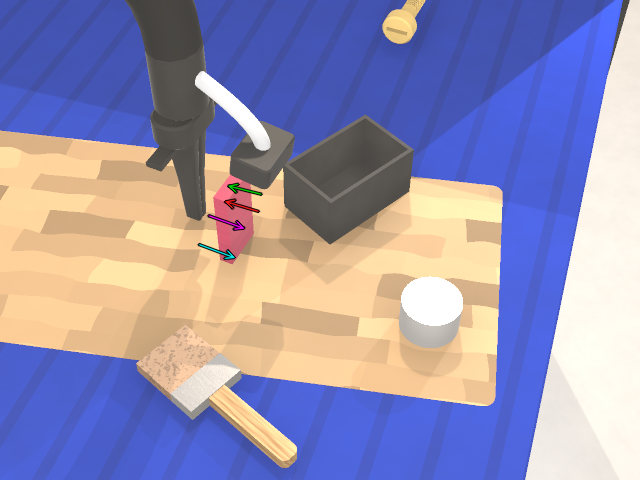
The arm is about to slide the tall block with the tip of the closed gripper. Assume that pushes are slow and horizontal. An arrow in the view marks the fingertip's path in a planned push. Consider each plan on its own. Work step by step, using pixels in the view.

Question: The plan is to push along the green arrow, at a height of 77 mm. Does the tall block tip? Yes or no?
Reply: Center of mass: (234, 216)
Path: (261, 194) to (229, 186)
The push is 77 mm up, and the edge of the base is 8 mm past the center of mass.
Tipping takes table friction over about 0.1, and most tables have more.
Answer: Yes

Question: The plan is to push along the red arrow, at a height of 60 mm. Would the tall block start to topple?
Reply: Center of mass: (234, 216)
Path: (258, 211) to (226, 201)
The push is 60 mm up, and the edge of the base is 7 mm past the center of mass.
Tipping takes table friction over about 0.1, and most tables have more.
Answer: Yes.
